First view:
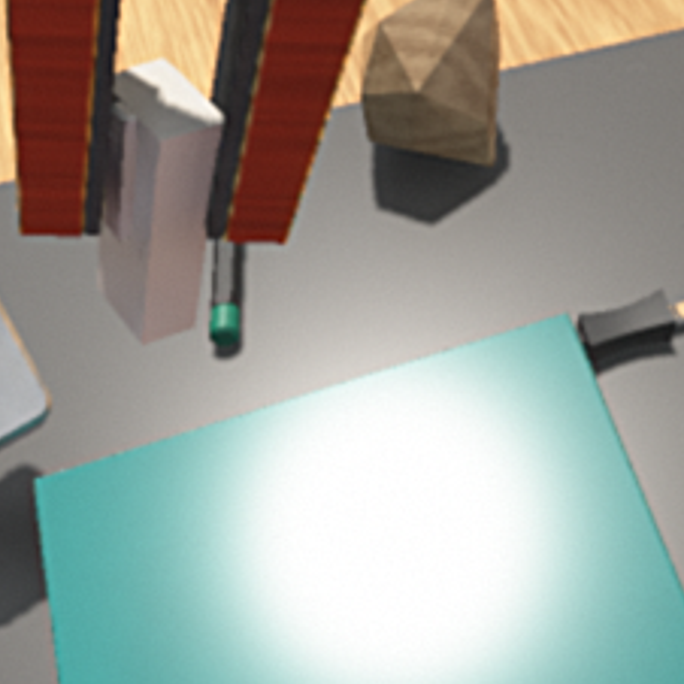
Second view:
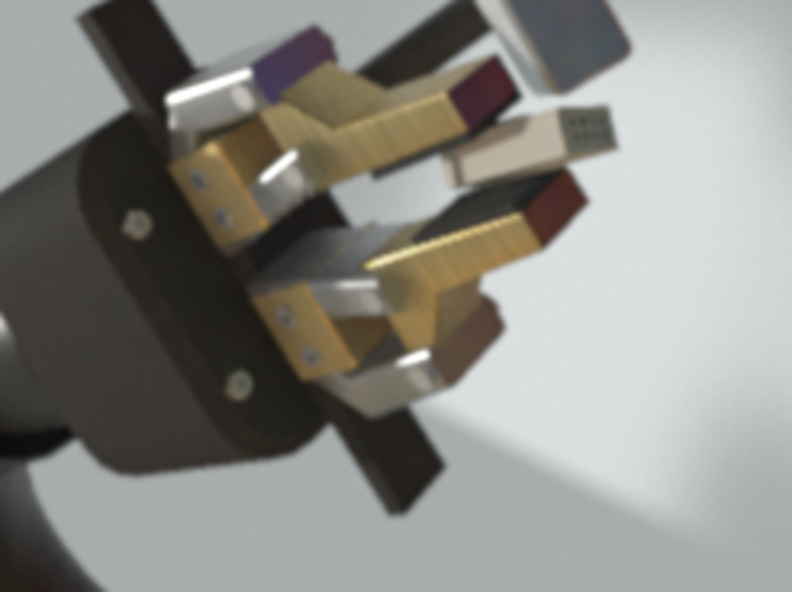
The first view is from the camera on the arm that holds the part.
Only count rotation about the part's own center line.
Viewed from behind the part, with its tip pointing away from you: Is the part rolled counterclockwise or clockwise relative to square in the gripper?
counterclockwise
